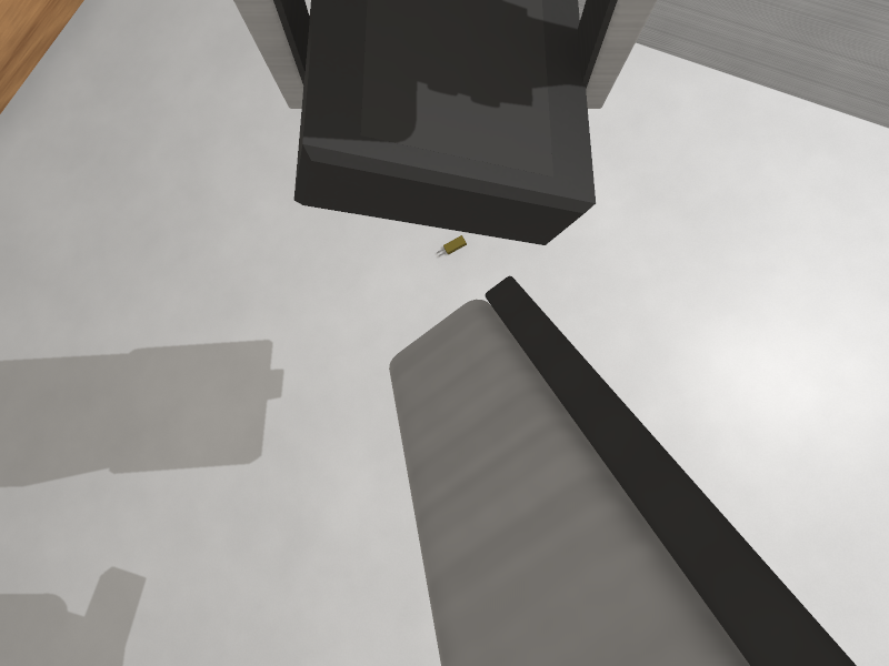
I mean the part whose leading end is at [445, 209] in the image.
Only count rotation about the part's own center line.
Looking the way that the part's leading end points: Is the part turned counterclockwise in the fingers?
yes
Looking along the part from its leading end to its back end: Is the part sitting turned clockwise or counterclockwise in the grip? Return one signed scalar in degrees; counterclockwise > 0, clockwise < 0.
-20
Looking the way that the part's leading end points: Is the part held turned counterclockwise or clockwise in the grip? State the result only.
counterclockwise
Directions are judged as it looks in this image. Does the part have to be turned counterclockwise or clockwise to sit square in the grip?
counterclockwise
